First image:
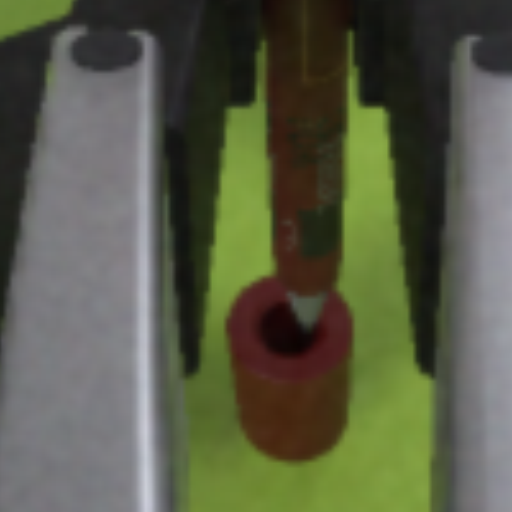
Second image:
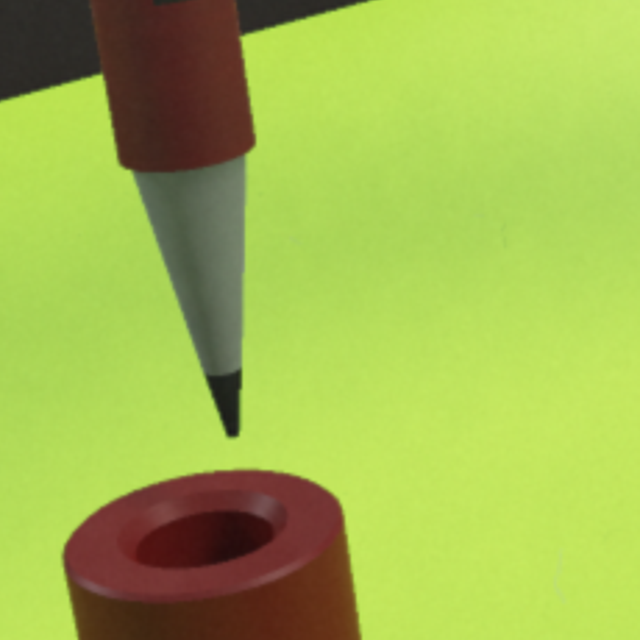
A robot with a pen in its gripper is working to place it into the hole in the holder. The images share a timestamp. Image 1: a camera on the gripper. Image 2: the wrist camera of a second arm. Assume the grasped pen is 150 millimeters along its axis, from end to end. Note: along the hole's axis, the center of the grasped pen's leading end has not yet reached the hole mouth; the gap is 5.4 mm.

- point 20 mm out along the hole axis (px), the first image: x=287, y=269
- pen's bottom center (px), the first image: x=308, y=330
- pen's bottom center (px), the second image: x=233, y=435
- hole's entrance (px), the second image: x=202, y=527
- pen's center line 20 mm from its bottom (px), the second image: x=191, y=175
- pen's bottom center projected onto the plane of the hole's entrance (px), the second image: x=243, y=501
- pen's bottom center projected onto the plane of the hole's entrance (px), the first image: x=308, y=344
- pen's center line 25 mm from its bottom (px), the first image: x=307, y=257
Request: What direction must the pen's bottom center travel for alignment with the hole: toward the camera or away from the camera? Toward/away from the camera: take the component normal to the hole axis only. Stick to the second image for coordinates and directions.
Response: toward
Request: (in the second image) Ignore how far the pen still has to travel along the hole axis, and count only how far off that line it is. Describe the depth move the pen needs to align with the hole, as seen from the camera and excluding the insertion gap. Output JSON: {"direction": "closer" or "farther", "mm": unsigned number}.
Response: {"direction": "closer", "mm": 3.2}
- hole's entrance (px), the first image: x=289, y=325
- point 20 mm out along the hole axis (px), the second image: x=158, y=269
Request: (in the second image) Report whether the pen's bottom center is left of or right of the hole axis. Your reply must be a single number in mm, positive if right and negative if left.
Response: 3.3
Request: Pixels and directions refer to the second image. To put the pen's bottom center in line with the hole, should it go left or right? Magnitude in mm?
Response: 3.3 mm left
